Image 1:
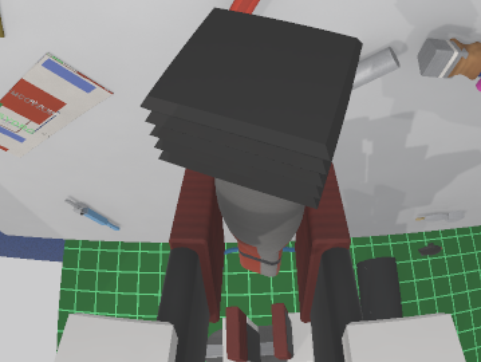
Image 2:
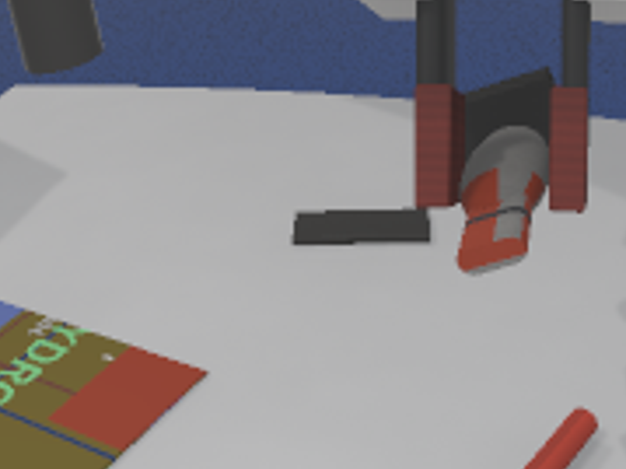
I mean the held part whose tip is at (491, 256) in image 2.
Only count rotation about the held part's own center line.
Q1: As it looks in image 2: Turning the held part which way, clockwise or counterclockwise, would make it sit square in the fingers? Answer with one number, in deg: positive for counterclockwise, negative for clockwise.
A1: -19.7
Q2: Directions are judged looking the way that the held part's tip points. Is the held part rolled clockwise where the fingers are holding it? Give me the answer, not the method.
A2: yes
